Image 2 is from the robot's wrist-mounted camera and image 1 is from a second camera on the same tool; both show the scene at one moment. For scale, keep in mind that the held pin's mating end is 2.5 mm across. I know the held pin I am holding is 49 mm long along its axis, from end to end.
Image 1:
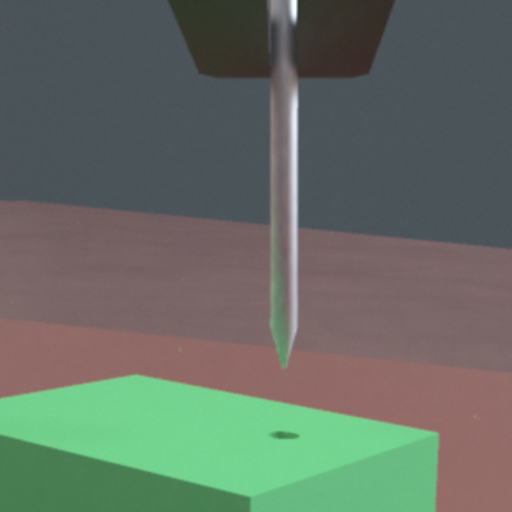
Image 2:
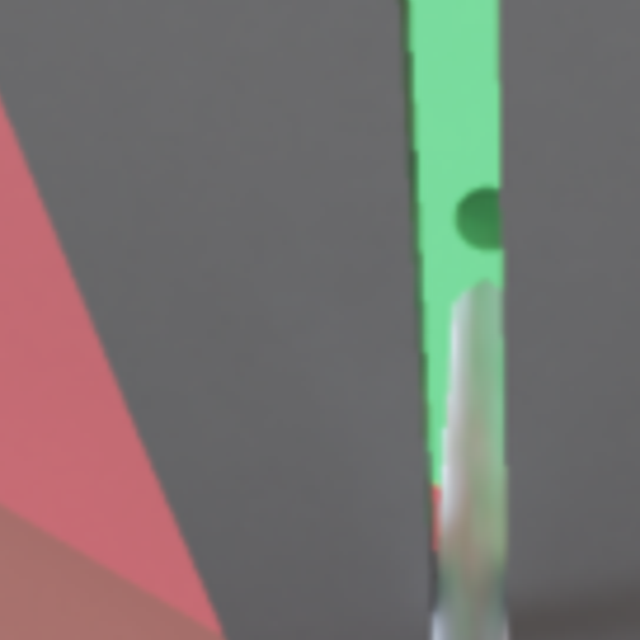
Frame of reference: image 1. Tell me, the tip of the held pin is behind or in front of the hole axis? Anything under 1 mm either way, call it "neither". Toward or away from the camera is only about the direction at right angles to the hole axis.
neither
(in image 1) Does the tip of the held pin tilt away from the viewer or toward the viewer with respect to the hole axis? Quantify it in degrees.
0.8° away
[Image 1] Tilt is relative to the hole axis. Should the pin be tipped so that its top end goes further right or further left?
right
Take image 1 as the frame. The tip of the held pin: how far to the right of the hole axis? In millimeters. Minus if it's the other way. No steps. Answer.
-0.3
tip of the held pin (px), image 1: (283, 367)
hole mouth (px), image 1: (283, 435)
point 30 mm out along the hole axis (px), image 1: (301, 114)
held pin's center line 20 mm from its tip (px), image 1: (284, 154)
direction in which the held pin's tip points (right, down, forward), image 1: [0.00, 1.00, -0.04]
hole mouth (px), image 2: (488, 219)
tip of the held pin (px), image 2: (485, 281)
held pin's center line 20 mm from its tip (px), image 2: (477, 478)
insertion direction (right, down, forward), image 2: [0.06, -0.49, 0.87]
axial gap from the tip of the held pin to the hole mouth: 6.2 mm
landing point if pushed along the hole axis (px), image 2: (495, 227)
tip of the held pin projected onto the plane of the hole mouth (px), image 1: (280, 434)
